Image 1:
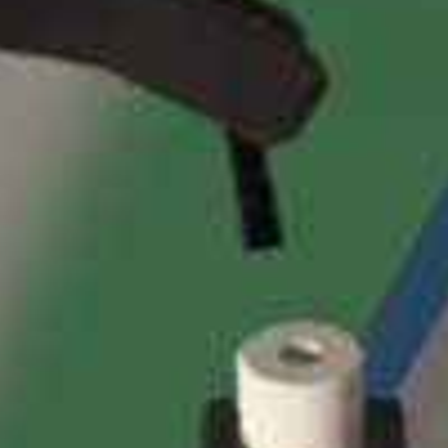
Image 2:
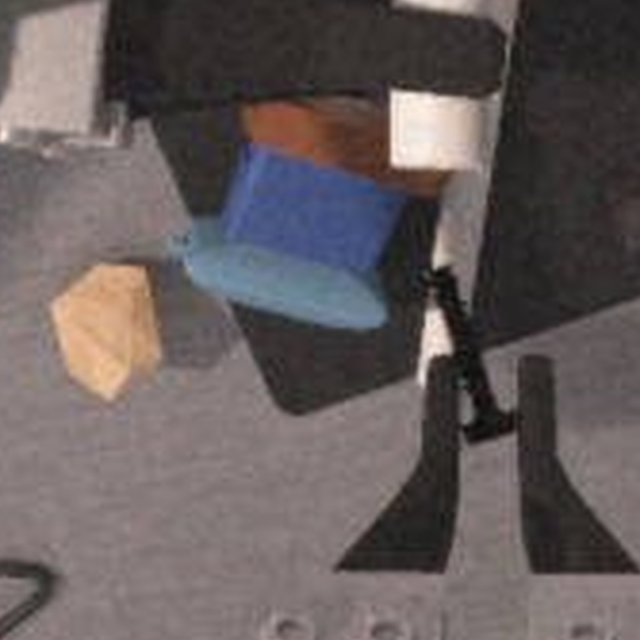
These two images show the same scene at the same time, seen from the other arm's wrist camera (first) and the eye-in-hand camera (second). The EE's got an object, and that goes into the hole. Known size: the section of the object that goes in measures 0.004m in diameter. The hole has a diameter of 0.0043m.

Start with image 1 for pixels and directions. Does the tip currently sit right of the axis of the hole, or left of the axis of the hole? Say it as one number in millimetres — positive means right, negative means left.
-3

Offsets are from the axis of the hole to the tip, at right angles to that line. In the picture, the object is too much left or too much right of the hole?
Too much left

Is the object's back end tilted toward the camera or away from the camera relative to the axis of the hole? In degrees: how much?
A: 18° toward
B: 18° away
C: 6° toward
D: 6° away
B

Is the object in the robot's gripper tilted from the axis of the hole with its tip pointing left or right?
Right

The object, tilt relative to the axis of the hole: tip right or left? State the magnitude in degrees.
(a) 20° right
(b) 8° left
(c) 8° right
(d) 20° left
c

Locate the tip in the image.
(265, 248)

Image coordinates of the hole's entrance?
(300, 353)

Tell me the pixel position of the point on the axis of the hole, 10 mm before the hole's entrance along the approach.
(297, 259)

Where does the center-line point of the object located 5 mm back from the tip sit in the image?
(254, 194)

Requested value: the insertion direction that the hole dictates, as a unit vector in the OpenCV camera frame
[0.02, 0.83, 0.55]

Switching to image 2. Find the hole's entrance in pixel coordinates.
(441, 167)

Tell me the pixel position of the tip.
(438, 267)

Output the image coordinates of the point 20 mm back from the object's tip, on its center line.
(494, 434)

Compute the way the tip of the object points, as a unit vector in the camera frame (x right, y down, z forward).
[-0.32, -0.95, 0.01]

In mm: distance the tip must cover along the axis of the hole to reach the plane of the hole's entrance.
12 mm

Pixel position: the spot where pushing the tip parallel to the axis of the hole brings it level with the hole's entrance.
(439, 166)

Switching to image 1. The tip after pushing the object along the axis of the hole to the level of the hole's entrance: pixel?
(269, 357)

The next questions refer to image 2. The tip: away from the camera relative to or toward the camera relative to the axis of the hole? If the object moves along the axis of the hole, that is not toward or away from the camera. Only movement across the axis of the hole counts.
Toward

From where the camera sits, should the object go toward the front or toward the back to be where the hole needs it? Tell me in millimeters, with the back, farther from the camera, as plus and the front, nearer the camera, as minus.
+3 mm
